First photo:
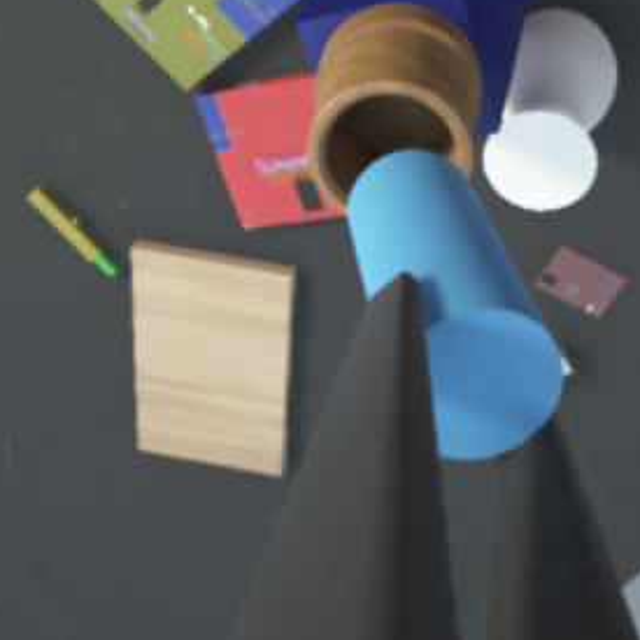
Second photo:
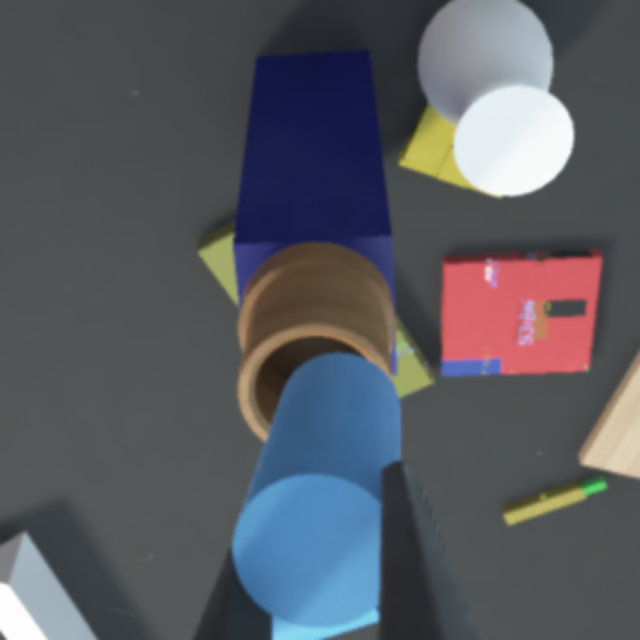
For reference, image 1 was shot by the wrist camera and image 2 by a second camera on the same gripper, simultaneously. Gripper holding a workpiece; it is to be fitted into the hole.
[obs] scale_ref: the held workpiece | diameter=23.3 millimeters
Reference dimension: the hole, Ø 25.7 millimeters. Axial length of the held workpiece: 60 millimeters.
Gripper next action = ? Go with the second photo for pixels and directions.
Tilt the workpiece's back end 4 degrees to the right and 12 degrees further from the camera, pivoting on its tip. Shift the workpiece 4.8 mm to the left and 3.7 mm further from the camera. Then guide it straight in.
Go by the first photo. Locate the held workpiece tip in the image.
(411, 208)
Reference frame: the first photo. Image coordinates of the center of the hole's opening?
(390, 157)
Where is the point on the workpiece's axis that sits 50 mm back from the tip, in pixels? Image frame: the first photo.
(464, 346)
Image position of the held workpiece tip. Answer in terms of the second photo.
(340, 410)
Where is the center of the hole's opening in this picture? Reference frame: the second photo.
(316, 393)
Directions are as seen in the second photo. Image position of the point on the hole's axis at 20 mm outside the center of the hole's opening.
(315, 446)
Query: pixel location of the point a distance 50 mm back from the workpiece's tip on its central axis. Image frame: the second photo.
(321, 520)
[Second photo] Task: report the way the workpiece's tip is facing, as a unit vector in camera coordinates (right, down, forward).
[0.07, -0.24, 0.97]
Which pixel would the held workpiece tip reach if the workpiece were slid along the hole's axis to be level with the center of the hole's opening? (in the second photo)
(339, 377)
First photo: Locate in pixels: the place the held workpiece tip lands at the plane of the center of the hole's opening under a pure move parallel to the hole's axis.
(414, 175)
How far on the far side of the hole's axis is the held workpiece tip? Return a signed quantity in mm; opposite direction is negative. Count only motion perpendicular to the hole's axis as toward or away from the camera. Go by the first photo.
3.4
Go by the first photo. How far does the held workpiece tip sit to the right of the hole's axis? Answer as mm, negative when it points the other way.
5.0
